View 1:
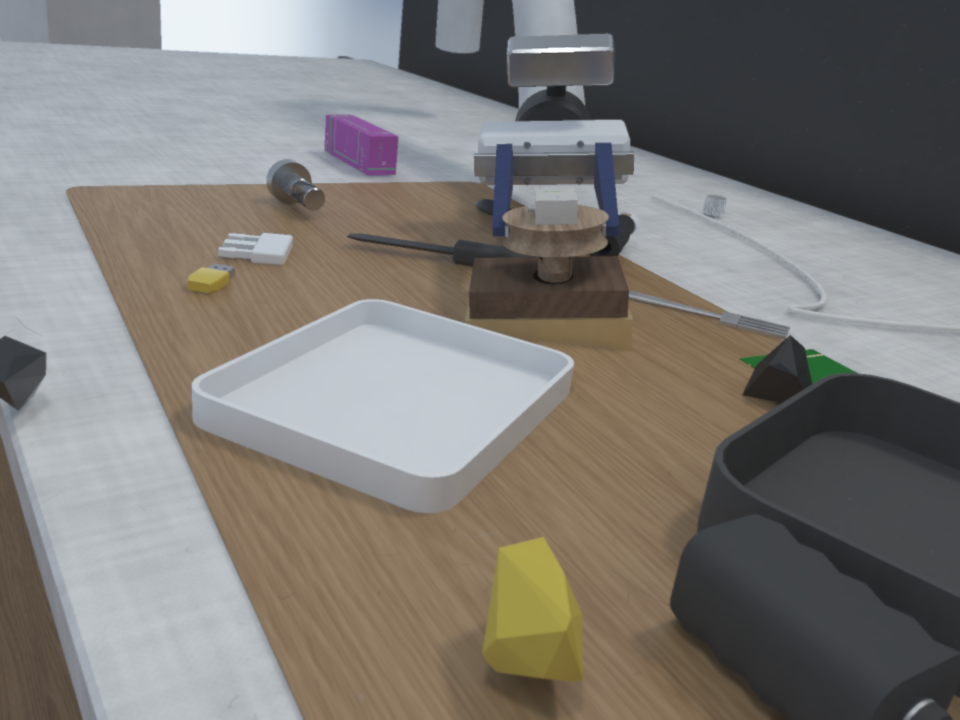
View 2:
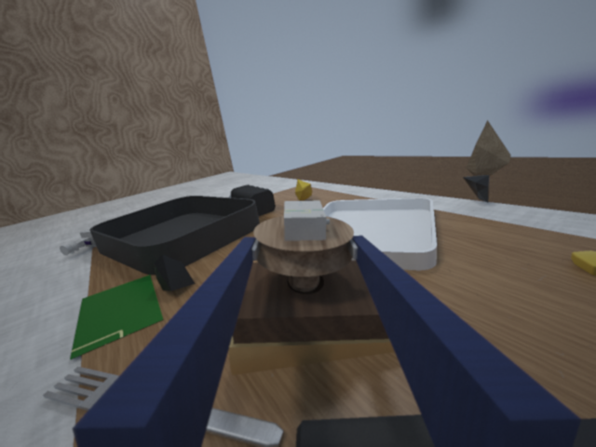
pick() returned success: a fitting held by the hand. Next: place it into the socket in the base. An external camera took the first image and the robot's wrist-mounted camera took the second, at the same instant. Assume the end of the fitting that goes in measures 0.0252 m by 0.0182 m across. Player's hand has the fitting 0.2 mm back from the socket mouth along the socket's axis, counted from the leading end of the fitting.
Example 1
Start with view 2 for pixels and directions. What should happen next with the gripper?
It's lined up and straight, so push it straight in.
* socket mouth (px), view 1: (552, 275)
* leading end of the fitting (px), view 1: (554, 275)
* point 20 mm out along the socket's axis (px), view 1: (553, 239)
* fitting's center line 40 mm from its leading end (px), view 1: (555, 201)
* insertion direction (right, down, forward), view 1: [0.03, 0.92, 0.40]
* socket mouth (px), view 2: (305, 280)
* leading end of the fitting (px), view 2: (303, 280)
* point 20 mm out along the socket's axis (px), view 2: (305, 249)
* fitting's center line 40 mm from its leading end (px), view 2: (303, 215)
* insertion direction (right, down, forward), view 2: [0.01, 0.94, 0.34]
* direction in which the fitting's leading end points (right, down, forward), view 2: [0.01, 0.94, 0.34]
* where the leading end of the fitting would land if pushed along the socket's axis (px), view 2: (303, 280)
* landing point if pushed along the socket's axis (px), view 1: (554, 275)
